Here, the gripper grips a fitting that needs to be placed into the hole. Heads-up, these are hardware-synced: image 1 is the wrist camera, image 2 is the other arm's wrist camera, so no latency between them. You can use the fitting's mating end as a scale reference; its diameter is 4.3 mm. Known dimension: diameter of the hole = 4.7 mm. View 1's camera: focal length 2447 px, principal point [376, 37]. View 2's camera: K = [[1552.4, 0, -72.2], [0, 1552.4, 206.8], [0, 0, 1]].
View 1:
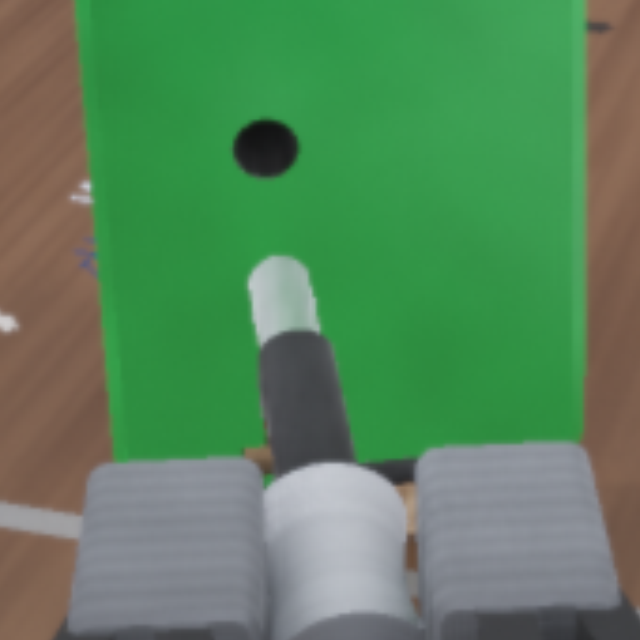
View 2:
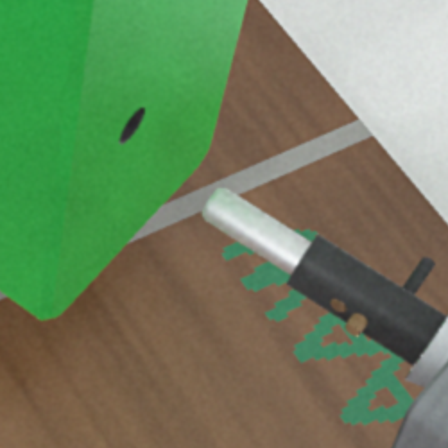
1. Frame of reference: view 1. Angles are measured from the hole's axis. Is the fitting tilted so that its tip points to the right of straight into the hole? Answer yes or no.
no
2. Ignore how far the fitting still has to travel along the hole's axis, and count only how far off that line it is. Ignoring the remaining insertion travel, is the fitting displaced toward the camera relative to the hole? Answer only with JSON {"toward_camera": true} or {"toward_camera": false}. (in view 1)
{"toward_camera": false}
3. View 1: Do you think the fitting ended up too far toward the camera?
No
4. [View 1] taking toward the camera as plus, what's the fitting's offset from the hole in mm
-4.6 mm
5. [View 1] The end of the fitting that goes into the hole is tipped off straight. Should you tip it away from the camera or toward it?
away
